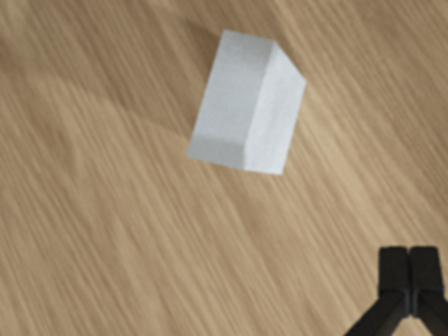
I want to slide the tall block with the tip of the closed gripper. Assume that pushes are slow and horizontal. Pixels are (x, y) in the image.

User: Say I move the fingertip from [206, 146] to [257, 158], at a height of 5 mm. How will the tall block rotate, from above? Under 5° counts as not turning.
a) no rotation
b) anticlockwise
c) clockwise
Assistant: b
